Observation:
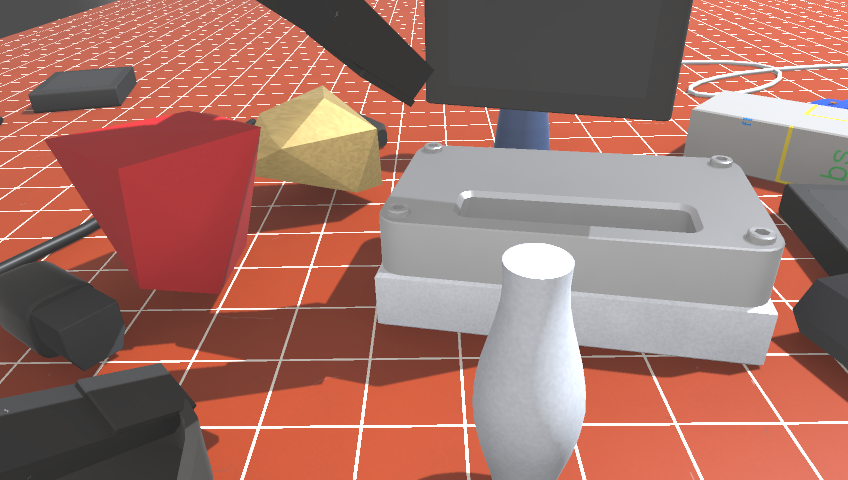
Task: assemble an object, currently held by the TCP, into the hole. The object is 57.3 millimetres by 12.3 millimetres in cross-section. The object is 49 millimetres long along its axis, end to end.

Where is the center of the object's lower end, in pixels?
(544, 104)
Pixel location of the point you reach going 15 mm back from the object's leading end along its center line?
(549, 41)
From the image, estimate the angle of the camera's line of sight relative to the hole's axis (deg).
64
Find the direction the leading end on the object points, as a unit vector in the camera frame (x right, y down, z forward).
[0.03, 0.87, 0.49]
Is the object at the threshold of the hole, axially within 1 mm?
no
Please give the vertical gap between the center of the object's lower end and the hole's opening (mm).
27.9
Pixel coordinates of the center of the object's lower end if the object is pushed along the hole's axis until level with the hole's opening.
(537, 207)
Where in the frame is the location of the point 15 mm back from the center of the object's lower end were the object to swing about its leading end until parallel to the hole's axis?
(548, 40)
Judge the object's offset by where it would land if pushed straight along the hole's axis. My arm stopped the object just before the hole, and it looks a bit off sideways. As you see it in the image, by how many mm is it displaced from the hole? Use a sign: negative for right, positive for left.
+9.2 mm
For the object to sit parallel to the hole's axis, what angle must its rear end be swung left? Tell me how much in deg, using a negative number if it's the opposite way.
+1
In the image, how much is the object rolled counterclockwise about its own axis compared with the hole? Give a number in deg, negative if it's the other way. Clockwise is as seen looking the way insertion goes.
-6
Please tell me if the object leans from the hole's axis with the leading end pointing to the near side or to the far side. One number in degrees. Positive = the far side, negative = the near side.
+1
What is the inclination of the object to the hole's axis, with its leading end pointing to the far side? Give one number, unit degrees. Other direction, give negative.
+1
